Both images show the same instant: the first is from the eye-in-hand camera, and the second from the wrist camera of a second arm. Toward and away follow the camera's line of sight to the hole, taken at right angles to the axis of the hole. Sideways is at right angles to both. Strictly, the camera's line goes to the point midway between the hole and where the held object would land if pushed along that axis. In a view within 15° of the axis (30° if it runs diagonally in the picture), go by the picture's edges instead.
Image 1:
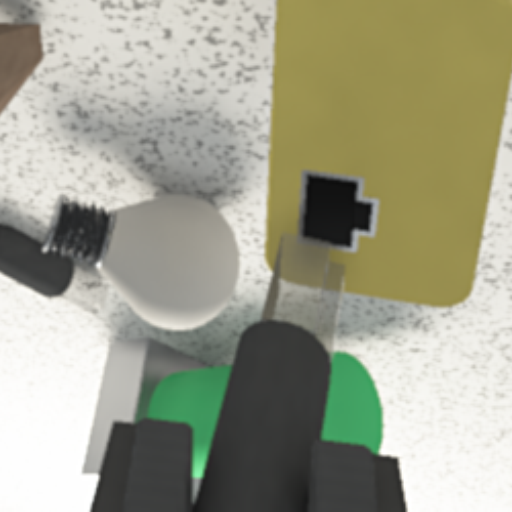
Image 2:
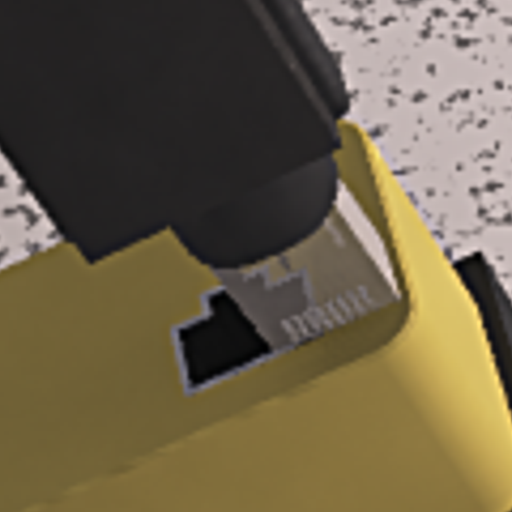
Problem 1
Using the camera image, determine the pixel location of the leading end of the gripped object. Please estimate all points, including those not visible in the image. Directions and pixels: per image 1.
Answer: (304, 267)
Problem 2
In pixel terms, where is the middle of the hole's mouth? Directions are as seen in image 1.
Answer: (329, 211)
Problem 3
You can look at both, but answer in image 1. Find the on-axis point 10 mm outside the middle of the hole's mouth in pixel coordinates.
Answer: (326, 267)
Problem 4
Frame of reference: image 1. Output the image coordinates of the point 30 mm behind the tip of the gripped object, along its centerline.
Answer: (259, 476)
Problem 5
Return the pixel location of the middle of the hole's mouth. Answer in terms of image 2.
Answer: (246, 331)
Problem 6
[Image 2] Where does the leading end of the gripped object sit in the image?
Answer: (330, 298)
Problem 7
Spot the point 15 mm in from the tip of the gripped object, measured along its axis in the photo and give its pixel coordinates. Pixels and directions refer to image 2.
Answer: (261, 204)
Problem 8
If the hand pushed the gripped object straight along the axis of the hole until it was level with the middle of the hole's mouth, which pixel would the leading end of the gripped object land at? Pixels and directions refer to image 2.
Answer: (341, 315)
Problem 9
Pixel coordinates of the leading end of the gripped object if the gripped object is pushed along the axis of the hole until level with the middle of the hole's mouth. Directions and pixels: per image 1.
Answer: (305, 254)
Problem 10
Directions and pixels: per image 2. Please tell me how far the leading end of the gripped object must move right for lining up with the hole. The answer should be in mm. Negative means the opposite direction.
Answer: -7
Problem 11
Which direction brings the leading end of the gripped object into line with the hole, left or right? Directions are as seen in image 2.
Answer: left
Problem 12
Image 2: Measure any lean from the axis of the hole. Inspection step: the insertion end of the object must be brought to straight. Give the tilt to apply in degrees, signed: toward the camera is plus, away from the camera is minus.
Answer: 5.2°
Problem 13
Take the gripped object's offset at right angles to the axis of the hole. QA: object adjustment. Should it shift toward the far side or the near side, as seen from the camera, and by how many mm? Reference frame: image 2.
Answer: Far side, 5 mm
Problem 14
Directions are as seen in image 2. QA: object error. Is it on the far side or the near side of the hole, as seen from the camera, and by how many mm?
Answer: Near side, 5 mm
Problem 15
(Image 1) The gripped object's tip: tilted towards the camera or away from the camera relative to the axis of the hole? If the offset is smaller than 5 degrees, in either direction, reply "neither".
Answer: neither
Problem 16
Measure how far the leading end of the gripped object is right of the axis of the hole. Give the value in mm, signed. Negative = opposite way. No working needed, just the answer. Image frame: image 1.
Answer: -3
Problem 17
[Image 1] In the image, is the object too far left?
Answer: Yes
